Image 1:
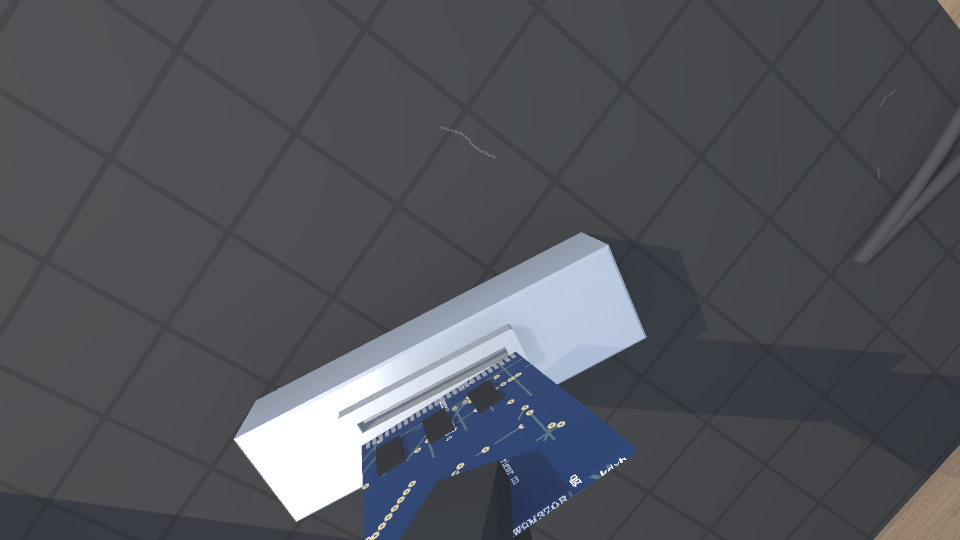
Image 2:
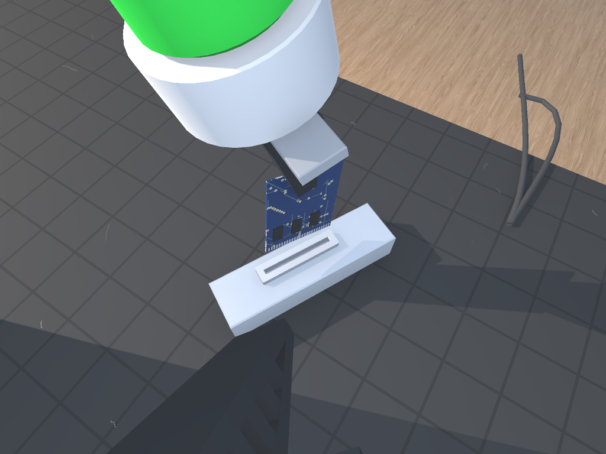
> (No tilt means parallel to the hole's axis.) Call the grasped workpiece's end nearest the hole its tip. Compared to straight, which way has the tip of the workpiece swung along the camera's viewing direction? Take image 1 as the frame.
Away from the camera
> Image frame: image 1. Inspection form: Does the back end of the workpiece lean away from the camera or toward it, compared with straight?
The back end leans 8° toward the camera.
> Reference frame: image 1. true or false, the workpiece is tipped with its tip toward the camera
false
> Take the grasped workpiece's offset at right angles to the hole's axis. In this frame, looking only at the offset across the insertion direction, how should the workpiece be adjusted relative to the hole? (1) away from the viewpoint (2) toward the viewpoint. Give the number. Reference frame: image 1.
1
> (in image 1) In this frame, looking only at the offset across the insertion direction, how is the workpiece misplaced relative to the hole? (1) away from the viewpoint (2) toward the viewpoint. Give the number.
2
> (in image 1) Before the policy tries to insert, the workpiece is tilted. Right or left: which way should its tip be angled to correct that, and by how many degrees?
Right, 6 degrees
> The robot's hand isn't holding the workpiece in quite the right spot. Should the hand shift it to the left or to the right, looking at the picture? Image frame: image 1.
It should shift it to the left.
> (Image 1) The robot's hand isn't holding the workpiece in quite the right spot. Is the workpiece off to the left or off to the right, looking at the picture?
It's off to the right.
